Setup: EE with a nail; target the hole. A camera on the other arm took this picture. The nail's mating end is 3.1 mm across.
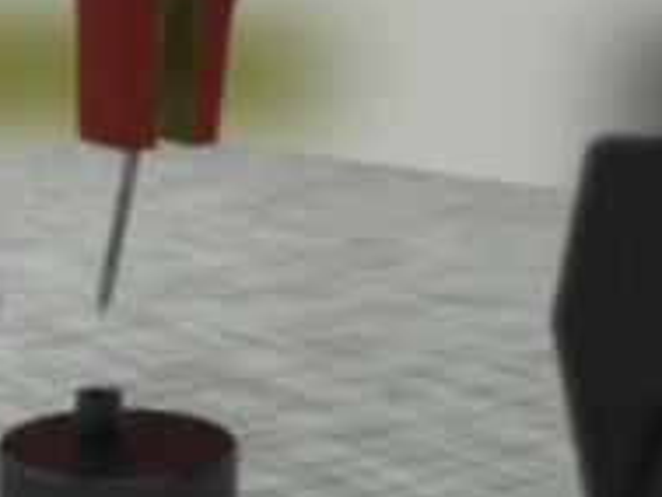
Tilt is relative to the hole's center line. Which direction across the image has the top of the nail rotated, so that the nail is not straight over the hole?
Right
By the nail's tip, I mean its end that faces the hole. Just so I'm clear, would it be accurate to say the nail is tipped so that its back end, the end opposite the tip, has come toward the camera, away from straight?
No
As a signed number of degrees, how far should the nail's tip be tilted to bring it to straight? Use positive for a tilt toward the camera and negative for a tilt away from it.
-8°
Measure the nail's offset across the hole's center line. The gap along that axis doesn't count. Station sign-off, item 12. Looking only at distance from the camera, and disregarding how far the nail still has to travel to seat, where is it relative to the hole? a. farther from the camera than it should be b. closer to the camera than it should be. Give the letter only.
a
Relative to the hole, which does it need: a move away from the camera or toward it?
toward
